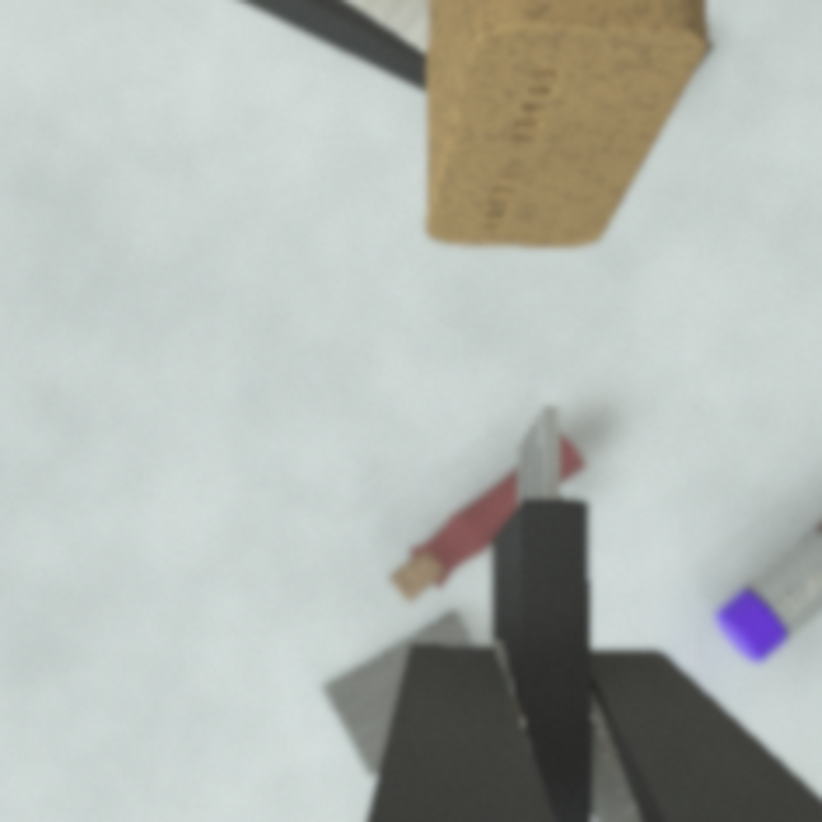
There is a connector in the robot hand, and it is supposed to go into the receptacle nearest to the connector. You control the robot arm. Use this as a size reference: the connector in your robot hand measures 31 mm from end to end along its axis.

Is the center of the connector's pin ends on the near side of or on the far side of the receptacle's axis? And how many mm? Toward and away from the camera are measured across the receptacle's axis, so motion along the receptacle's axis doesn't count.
0 mm
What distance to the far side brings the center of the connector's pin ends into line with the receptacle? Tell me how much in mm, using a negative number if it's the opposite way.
0
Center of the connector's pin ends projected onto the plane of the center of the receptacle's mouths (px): [535, 108]
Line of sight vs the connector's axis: 79 degrees
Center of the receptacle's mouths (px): [535, 108]
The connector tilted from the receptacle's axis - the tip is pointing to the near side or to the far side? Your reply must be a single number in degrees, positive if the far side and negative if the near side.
0
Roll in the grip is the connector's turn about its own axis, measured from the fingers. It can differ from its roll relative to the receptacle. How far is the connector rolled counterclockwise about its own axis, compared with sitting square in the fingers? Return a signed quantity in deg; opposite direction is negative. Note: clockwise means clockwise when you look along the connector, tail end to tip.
0
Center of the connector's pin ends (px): [536, 426]
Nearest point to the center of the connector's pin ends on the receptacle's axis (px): [536, 426]
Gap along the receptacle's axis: 24 mm
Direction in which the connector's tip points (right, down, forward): [0.02, -0.96, 0.26]
